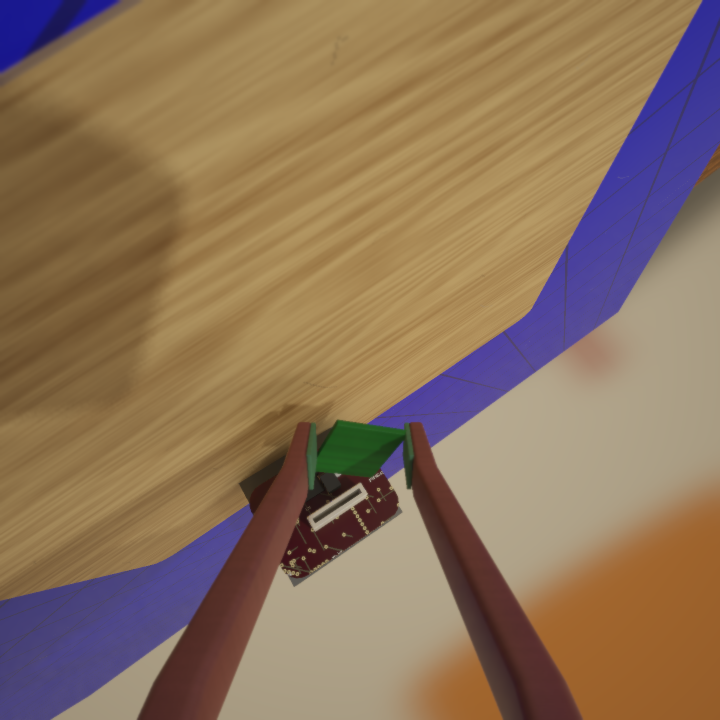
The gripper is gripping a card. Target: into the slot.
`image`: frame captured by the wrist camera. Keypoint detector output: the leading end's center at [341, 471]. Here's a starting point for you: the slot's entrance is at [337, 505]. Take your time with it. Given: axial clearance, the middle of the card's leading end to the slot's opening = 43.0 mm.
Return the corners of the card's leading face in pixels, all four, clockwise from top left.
[309, 465], [371, 472], [371, 477], [309, 470]
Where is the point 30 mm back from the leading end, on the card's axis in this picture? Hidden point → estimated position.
[371, 430]
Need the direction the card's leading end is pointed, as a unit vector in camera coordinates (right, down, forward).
[-0.35, 0.61, 0.71]
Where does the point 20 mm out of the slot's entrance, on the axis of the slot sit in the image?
[337, 499]
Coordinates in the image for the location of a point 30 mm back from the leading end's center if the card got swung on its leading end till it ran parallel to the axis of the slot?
[342, 454]
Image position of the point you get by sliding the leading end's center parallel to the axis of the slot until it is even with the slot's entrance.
[340, 488]
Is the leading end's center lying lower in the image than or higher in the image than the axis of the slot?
Higher
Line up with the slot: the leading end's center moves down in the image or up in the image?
Down
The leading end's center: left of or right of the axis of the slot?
Right
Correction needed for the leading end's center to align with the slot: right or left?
Left
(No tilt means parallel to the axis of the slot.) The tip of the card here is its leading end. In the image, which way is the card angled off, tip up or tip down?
Tip down
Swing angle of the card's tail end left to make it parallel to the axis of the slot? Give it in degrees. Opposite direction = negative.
18
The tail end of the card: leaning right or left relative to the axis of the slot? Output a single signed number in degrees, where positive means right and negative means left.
18
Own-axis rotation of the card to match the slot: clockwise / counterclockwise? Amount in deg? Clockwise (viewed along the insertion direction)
Counterclockwise, 33°
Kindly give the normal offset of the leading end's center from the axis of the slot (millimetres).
7.3 mm
